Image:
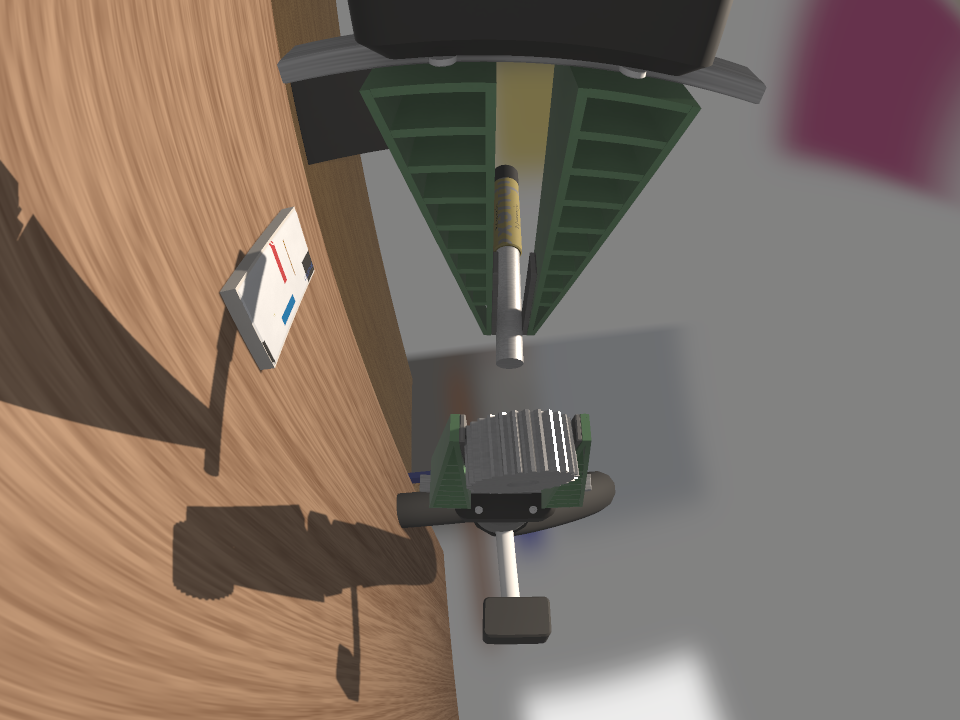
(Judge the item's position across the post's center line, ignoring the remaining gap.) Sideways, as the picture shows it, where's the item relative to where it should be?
Too far right

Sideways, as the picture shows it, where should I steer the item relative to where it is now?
Further left

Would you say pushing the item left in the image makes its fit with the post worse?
No

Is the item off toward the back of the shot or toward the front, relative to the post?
Toward the front

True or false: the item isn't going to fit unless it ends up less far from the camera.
False

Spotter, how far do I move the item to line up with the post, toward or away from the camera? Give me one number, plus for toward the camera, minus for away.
-3.8 mm

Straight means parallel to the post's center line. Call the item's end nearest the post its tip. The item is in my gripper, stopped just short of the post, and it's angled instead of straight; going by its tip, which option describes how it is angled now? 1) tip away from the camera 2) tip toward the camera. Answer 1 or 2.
1

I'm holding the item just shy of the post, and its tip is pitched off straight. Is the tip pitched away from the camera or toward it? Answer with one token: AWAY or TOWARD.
AWAY

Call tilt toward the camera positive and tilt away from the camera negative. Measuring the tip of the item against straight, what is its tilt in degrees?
-4.5°

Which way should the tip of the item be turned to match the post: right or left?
Right

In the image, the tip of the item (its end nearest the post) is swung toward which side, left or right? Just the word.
left

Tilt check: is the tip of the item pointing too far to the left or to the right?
left
